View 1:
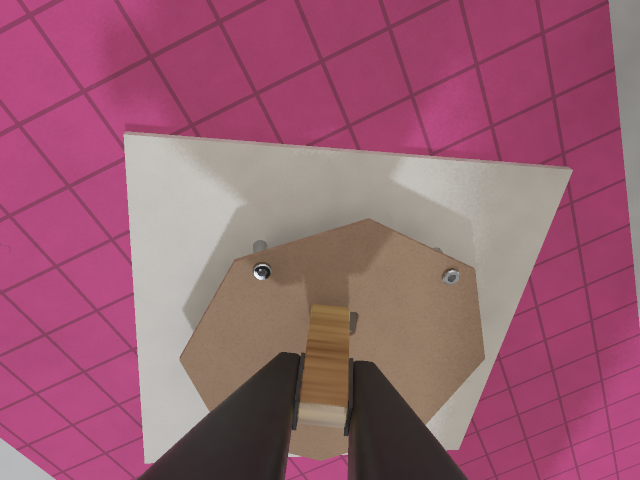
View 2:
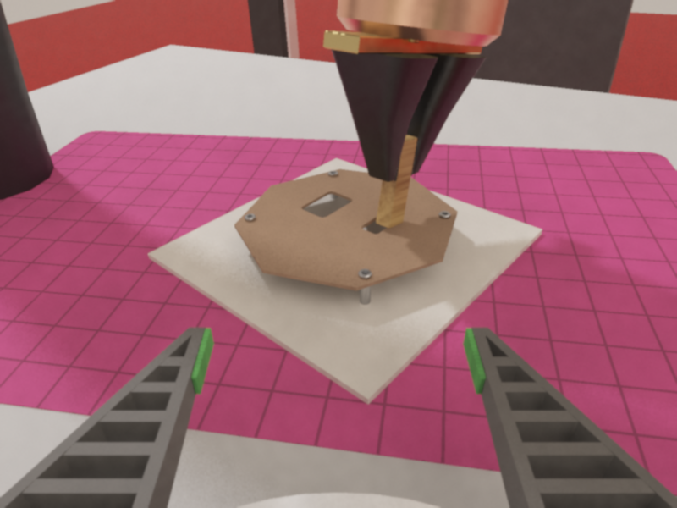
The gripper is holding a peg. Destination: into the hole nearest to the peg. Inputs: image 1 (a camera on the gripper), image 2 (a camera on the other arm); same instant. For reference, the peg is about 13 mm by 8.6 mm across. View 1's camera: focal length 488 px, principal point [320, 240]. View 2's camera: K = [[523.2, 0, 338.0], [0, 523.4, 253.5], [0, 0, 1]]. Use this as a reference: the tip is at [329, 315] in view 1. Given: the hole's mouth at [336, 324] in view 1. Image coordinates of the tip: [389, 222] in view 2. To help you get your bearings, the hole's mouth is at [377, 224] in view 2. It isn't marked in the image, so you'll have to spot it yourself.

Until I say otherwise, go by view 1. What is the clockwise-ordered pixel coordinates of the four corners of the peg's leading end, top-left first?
[311, 303], [350, 307], [347, 327], [310, 323]
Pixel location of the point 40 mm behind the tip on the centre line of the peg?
[322, 406]
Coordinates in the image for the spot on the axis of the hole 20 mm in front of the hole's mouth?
[347, 364]
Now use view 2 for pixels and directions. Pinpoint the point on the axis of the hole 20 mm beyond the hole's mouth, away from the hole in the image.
[377, 189]
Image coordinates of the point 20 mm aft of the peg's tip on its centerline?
[395, 184]
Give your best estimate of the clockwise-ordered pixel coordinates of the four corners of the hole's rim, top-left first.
[360, 227], [378, 215], [394, 222], [376, 234]
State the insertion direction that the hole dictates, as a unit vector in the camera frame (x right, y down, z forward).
[0.03, 0.82, 0.57]
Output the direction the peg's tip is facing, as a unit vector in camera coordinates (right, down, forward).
[-0.10, 0.90, 0.43]
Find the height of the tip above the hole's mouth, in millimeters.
1.5 mm
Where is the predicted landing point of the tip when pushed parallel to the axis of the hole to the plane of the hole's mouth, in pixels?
[389, 225]
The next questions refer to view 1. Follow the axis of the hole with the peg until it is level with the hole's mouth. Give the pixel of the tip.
[329, 312]
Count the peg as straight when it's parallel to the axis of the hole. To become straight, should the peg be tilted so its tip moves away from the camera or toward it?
It should be tilted so its tip moves toward the camera.
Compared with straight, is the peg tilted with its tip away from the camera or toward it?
It's tilted with its tip away from the camera.
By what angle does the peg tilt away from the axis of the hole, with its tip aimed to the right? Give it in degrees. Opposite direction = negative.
12
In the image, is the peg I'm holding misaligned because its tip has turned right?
Yes
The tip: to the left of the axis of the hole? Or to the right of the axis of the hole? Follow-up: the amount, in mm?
Left, 1.4 mm
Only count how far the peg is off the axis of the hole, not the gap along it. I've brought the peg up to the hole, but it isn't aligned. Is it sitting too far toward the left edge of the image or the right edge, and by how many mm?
The left edge, 1.4 mm
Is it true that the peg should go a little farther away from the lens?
Yes
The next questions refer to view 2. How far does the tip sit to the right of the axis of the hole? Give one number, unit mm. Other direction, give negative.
6.1
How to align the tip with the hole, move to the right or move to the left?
Left
